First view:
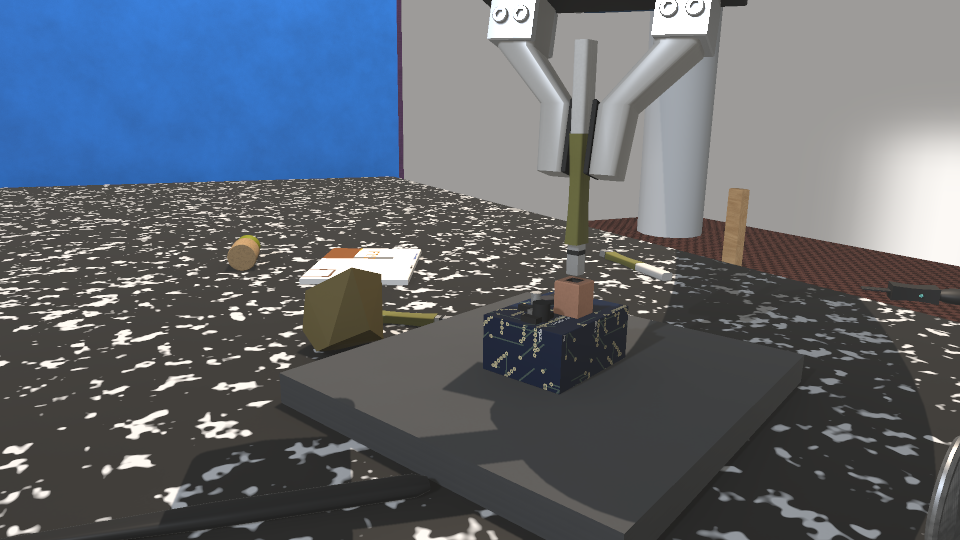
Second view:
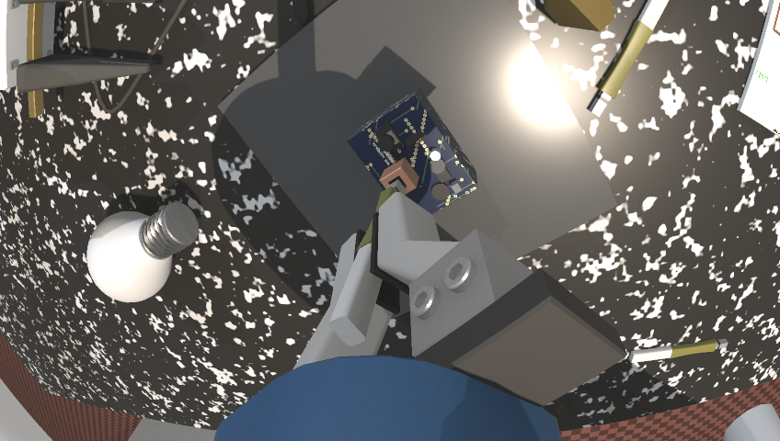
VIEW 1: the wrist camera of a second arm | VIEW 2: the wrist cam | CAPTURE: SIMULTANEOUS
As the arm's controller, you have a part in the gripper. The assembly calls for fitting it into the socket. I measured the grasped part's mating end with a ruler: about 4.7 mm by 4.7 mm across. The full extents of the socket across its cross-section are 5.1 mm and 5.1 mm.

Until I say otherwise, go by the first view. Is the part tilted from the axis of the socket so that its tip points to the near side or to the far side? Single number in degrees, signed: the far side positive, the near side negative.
0
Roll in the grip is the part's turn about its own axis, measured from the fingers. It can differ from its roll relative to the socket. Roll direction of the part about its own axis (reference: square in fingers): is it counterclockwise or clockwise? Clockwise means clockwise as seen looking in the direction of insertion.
clockwise
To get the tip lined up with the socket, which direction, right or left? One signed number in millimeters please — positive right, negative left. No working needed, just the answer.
-0.1
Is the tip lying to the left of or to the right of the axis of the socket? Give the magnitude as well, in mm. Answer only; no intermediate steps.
0.1 mm right
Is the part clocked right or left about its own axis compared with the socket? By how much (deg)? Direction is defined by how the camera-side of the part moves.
0°
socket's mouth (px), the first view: (574, 280)
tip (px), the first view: (575, 274)
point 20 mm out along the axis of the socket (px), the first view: (577, 225)
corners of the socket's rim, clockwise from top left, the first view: (564, 280), (572, 277), (584, 280), (576, 282)
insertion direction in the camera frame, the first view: [-0.01, 0.97, 0.23]
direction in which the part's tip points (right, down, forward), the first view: [-0.02, 0.97, 0.22]
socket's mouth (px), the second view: (397, 184)
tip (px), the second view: (397, 187)
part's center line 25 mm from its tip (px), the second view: (386, 216)
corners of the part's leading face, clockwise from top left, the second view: (388, 185), (398, 179), (405, 188), (395, 194)
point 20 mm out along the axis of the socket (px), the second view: (389, 206)
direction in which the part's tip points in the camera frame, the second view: [0.15, -0.45, 0.88]
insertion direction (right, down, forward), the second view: [0.15, -0.45, 0.88]
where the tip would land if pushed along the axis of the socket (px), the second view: (397, 184)
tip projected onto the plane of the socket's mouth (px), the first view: (574, 280)
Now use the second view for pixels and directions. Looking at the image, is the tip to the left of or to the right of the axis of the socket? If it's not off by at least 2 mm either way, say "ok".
ok
